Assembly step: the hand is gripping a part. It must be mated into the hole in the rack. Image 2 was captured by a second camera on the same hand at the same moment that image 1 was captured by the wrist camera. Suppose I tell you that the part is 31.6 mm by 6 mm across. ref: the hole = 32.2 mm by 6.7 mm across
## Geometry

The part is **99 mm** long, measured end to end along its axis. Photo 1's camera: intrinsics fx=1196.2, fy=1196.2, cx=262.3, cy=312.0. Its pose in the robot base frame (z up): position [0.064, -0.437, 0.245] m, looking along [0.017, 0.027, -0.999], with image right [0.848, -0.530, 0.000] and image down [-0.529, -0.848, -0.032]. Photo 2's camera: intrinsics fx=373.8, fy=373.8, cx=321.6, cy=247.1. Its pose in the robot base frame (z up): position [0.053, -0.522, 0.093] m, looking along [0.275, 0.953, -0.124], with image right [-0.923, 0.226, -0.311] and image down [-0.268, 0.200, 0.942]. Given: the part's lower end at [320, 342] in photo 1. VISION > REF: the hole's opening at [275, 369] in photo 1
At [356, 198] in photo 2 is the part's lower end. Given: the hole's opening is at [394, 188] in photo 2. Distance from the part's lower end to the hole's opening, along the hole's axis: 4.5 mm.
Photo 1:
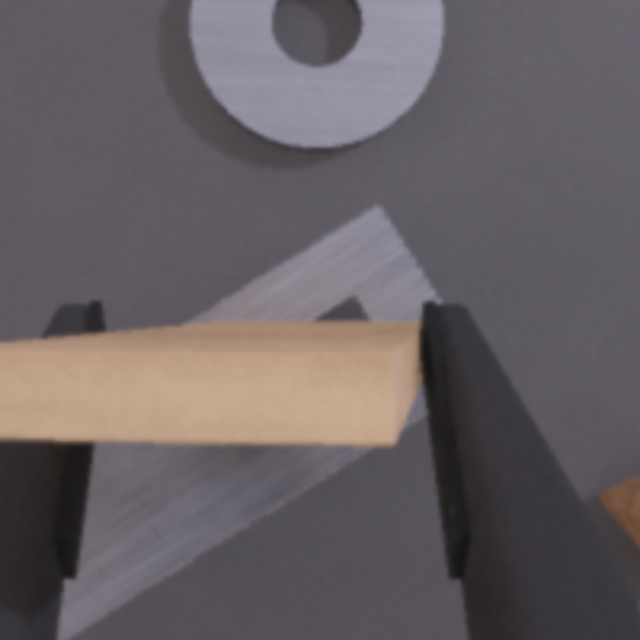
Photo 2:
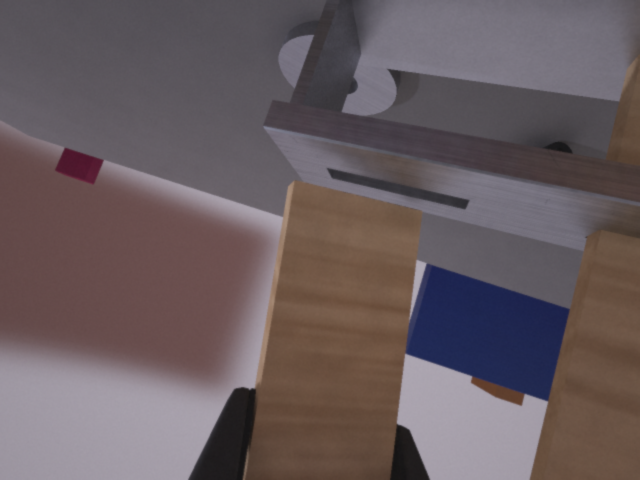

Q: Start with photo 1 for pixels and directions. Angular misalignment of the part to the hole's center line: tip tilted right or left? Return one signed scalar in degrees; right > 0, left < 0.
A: 9

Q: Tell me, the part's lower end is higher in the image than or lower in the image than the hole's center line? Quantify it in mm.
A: Higher, 4.0 mm

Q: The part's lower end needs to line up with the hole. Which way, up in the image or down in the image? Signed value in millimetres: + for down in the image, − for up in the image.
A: 4.0

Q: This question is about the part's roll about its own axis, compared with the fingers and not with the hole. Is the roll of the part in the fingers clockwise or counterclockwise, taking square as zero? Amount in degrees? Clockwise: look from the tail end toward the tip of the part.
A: 0 deg

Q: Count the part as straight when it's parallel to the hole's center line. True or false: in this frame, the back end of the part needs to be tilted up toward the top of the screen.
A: True

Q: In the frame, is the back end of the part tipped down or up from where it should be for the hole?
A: down

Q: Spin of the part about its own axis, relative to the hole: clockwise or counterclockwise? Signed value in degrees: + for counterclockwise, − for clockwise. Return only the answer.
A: -32

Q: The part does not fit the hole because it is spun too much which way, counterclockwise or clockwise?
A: clockwise

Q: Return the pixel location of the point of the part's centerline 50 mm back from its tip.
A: [268, 359]

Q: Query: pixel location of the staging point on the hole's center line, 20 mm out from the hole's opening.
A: [277, 371]

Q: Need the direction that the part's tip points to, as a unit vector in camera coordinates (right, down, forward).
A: [0.16, -0.01, 0.99]

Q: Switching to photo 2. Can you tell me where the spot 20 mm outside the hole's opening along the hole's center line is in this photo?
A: [368, 271]

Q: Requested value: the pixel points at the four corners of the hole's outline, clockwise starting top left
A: [326, 167], [469, 200], [465, 209], [332, 178]

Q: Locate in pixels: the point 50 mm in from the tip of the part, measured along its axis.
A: [324, 421]

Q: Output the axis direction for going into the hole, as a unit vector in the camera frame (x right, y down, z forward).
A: [0.31, -0.94, 0.12]

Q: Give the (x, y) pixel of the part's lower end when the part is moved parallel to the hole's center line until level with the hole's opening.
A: [362, 180]

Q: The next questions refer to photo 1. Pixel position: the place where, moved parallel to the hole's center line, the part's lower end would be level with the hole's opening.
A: [319, 342]

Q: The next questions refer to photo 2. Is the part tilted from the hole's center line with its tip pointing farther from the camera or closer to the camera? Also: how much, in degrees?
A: Closer, 1 deg

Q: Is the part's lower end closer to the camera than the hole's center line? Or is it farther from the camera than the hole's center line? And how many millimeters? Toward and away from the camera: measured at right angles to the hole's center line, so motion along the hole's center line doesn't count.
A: Farther, 1.4 mm
